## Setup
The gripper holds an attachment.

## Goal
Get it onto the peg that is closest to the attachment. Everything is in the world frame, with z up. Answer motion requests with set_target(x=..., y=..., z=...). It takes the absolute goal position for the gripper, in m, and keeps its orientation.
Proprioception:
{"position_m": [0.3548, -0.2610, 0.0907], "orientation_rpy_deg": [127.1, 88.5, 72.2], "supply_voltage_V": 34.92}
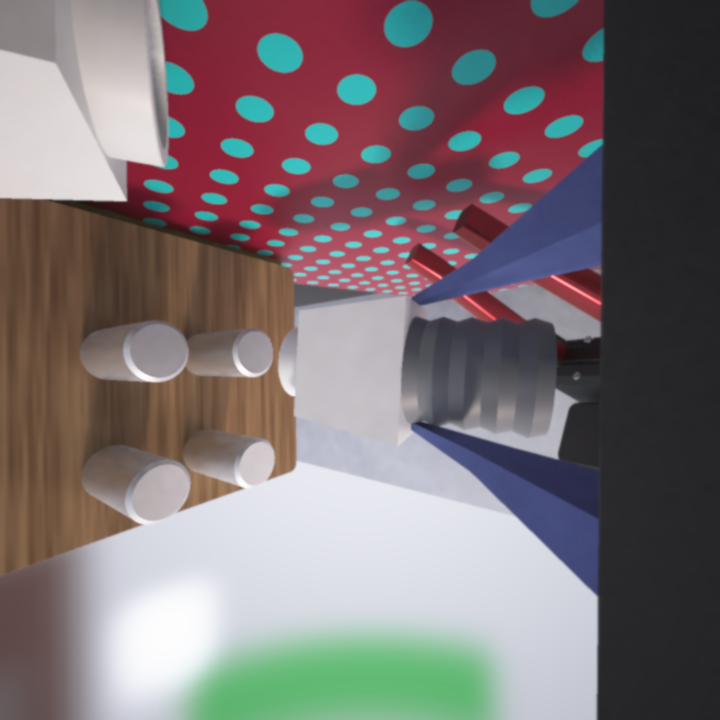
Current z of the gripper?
0.0907 m

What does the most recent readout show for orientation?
[127.1, 88.5, 72.2]

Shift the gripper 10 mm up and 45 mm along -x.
set_target(x=0.3098, y=-0.2610, z=0.1007)
